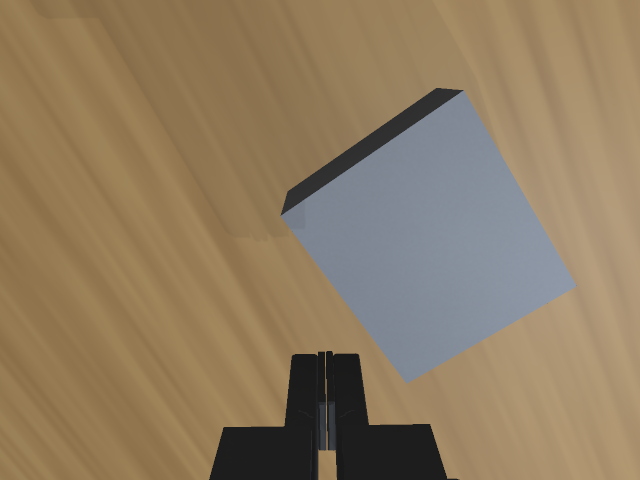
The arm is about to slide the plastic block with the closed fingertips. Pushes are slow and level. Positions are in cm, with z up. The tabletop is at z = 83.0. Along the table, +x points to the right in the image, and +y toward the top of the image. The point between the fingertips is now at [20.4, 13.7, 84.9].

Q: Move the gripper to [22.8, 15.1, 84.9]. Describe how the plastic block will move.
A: It slides, and turns counterclockwise by about 25° (seen from above).
